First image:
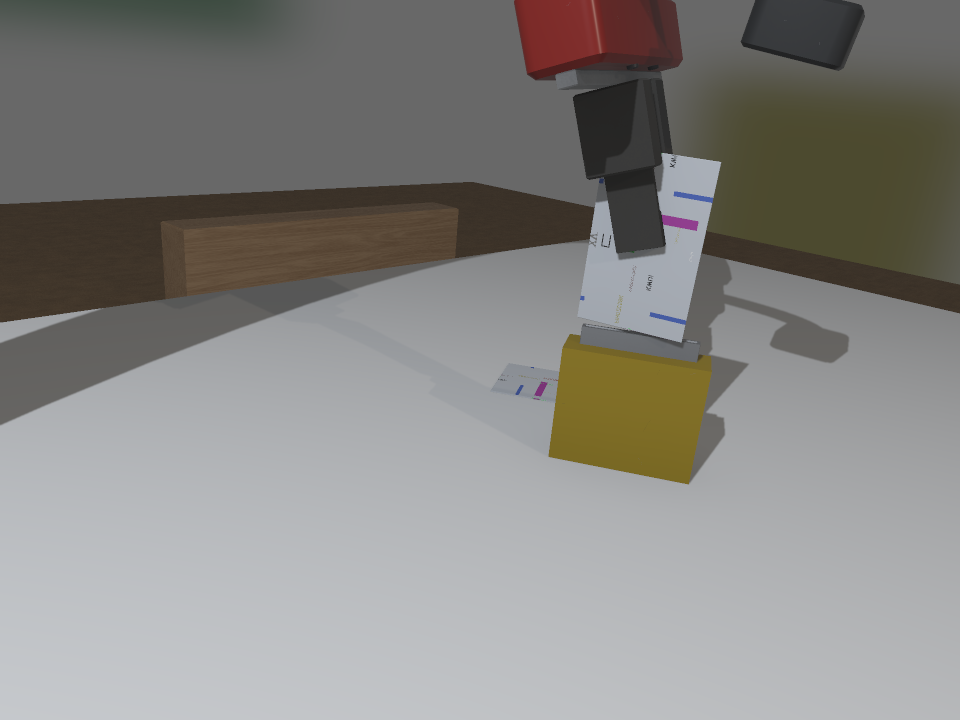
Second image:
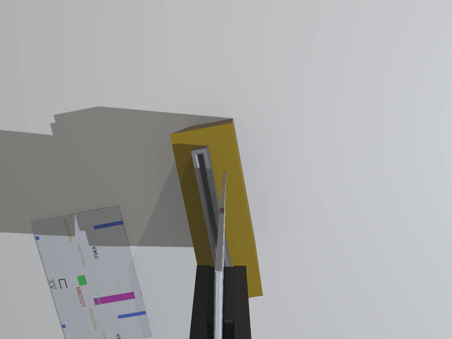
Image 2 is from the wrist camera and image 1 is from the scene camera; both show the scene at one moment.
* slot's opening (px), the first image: (640, 333)
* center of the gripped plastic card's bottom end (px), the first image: (628, 329)
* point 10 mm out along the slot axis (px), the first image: (643, 314)
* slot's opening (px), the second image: (213, 225)
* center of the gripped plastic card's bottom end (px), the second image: (223, 242)
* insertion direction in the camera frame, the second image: [0.03, -0.17, 0.98]
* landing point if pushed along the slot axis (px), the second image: (223, 240)
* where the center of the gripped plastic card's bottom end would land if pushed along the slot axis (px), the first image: (627, 333)

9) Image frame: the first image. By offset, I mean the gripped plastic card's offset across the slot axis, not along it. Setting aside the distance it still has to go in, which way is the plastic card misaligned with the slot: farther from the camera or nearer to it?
Nearer

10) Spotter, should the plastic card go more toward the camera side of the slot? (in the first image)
No

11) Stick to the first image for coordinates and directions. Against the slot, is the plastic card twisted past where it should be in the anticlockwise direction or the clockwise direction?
clockwise

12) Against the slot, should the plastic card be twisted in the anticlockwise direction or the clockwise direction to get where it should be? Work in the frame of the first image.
anticlockwise

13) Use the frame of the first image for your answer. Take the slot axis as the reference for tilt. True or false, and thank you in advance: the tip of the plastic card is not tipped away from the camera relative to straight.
False

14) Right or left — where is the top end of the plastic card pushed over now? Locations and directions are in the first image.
It is pushed over to the right.

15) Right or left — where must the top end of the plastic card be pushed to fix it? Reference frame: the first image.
It must be pushed to the left.

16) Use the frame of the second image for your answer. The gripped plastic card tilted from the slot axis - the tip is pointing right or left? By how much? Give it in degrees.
left, 1°

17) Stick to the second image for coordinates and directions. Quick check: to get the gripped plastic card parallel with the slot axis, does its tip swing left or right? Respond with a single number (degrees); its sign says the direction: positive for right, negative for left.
1

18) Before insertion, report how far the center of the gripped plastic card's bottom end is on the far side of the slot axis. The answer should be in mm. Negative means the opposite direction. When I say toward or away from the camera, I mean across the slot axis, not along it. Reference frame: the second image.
5

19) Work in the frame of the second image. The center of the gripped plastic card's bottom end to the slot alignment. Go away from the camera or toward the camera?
toward

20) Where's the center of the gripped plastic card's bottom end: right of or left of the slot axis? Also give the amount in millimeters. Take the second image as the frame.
right, 4 mm

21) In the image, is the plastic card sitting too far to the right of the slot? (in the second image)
Yes
